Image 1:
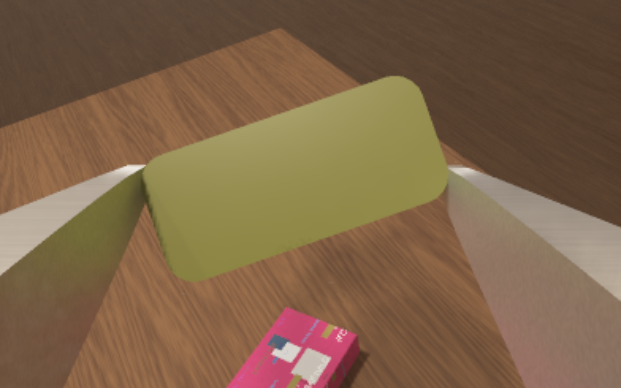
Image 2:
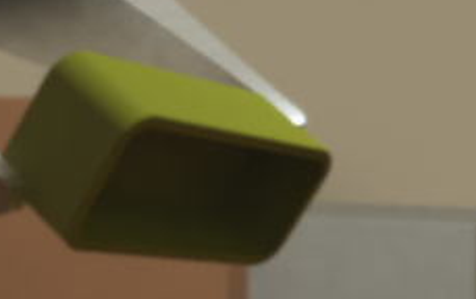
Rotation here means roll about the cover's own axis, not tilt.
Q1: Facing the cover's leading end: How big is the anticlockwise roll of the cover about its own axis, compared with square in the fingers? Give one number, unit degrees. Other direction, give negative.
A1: -19
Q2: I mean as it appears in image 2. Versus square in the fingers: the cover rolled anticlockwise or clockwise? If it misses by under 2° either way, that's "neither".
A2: clockwise
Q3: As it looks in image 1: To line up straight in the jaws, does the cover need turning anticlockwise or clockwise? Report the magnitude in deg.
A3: clockwise, 19°
